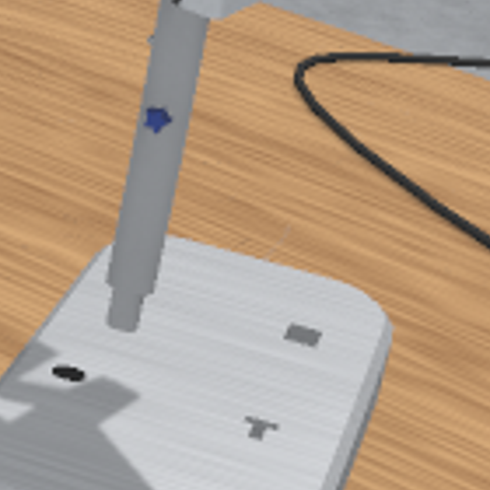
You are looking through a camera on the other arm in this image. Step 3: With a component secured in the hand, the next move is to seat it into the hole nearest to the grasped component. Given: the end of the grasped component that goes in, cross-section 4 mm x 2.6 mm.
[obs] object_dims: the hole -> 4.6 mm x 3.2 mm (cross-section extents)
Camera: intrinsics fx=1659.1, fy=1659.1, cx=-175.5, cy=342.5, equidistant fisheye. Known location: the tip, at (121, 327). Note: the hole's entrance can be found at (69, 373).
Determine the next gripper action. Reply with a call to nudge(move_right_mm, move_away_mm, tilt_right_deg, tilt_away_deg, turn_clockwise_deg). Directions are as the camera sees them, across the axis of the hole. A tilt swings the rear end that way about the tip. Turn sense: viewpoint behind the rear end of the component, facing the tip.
nudge(-5.7, 4.7, -3, -10, 2)

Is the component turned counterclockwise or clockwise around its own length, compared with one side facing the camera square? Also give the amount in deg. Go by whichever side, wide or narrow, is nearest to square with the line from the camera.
Can't tell exactly from this view: probably between 35° clockwise and 14° counterclockwise. I'd look again from closer, or from another side.

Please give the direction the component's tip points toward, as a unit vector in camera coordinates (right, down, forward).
[-0.13, 0.91, 0.39]

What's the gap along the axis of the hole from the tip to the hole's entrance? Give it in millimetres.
10.9 mm

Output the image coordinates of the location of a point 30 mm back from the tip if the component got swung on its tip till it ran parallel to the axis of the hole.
(153, 104)

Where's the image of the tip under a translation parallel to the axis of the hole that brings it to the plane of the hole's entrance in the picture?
(110, 399)
